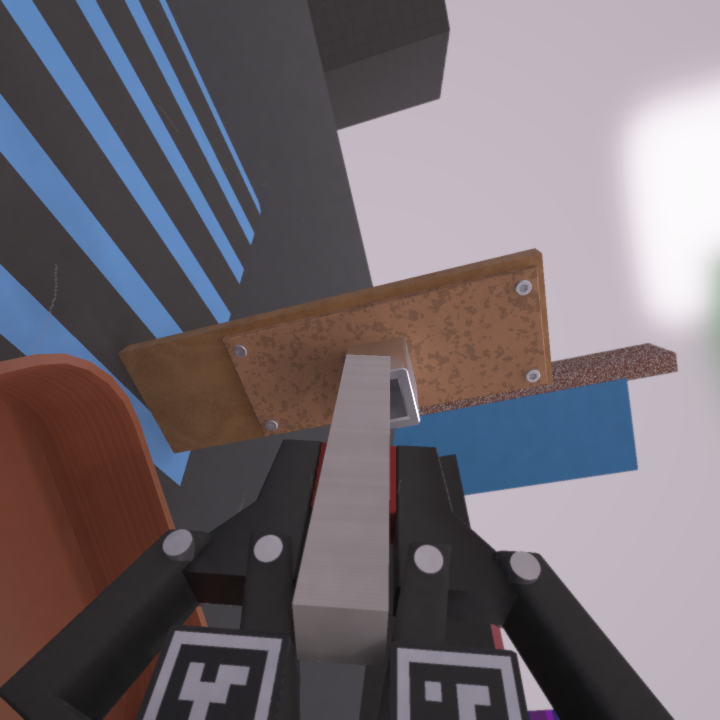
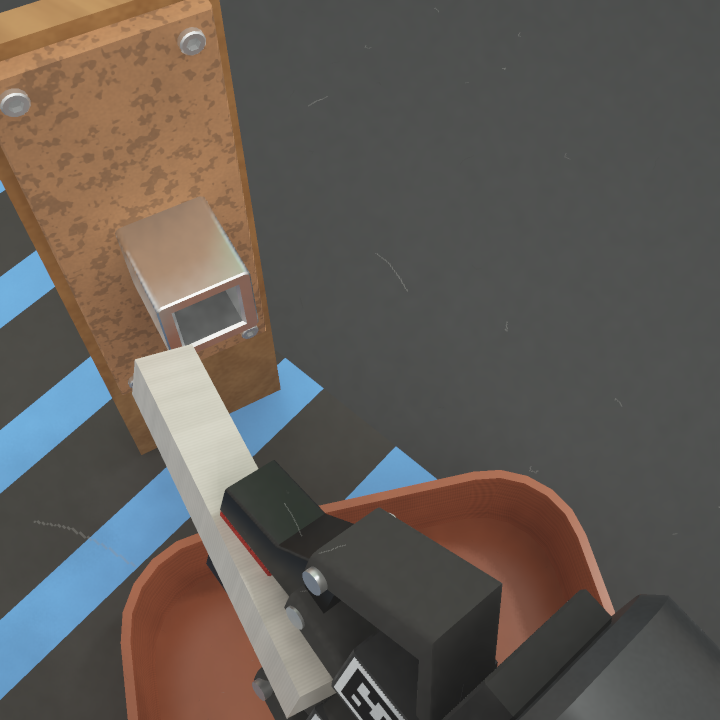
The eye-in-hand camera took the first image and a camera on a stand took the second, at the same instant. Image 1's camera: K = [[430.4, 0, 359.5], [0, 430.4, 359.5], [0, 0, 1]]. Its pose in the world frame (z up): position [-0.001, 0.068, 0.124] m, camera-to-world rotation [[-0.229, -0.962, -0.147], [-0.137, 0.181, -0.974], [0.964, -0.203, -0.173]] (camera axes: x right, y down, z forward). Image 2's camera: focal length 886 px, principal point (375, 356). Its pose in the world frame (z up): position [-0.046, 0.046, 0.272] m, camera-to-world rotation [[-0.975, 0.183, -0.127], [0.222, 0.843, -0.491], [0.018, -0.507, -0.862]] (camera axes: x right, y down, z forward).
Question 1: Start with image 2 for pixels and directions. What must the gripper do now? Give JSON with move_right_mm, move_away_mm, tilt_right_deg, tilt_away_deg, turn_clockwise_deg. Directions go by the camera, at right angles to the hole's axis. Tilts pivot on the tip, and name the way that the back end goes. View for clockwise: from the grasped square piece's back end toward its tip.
{"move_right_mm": 14.7, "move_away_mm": 1.2, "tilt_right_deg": 0, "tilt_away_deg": 0, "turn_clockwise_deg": -16}
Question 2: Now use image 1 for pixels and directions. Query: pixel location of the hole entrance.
(380, 403)
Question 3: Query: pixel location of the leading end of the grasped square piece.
(367, 374)
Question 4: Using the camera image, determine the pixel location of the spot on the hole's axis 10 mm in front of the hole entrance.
(379, 420)
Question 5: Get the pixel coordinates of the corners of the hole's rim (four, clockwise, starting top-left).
(353, 388), (397, 379), (407, 417), (364, 425)
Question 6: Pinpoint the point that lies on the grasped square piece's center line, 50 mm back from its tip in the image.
(355, 496)
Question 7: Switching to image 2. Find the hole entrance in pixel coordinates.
(211, 318)
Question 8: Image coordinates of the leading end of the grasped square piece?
(161, 369)
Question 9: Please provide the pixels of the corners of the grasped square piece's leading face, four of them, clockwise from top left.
(134, 359), (192, 343), (186, 378), (132, 394)
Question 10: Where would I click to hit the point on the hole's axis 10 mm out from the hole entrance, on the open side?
(229, 351)
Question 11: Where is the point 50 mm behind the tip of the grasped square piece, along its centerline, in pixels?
(260, 564)
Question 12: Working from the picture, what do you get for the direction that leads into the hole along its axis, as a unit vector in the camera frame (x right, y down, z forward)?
[-0.49, -0.76, 0.43]
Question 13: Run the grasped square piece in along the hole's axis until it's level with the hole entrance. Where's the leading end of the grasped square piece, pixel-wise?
(150, 345)
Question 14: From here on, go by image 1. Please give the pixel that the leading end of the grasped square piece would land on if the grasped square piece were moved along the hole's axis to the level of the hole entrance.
(368, 364)
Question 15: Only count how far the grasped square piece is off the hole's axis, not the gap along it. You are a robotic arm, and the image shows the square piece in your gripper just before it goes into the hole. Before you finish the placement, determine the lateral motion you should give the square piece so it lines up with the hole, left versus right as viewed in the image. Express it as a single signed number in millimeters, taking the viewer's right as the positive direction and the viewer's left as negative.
+4.6 mm
